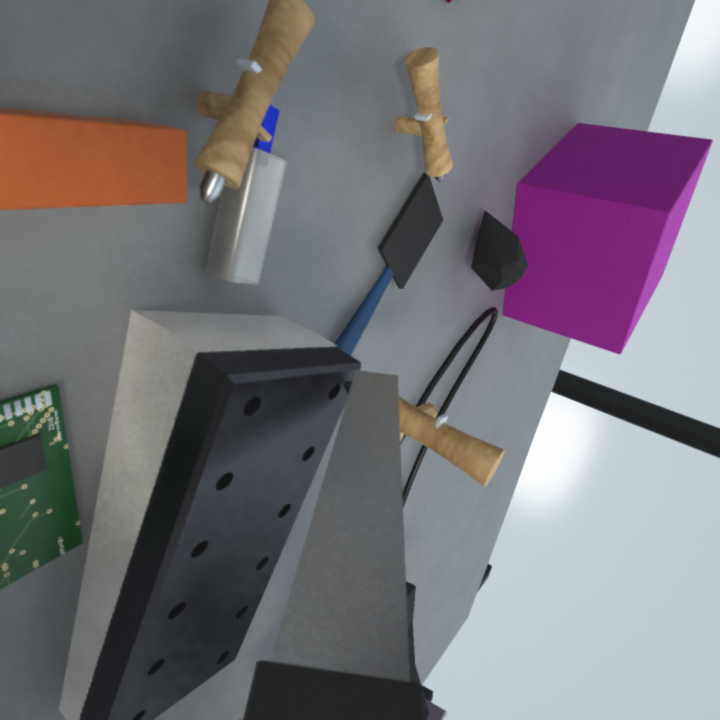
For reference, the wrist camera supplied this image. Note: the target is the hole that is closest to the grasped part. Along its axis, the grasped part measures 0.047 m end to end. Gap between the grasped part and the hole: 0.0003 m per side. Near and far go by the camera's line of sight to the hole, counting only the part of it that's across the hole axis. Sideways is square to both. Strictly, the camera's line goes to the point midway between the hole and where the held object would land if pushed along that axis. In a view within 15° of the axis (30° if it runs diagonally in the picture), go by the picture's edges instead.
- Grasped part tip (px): [345, 383]
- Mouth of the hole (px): [334, 392]
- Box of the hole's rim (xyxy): [328, 384, 340, 399]
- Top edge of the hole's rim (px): [339, 384]
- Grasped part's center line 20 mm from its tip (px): [403, 416]
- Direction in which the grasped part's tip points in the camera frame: [-0.81, -0.43, 0.40]
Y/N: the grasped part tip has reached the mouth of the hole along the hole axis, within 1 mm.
Yes
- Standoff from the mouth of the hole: 0.5 mm
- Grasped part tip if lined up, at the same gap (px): [335, 392]
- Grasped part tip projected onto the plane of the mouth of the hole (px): [344, 383]
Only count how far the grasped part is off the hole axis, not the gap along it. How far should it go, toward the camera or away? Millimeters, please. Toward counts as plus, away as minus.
+1.9 mm
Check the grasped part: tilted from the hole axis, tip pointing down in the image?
Yes
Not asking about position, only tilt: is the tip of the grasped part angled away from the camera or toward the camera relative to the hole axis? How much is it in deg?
3° toward
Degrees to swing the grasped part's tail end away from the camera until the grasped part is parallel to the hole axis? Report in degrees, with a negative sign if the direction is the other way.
-3
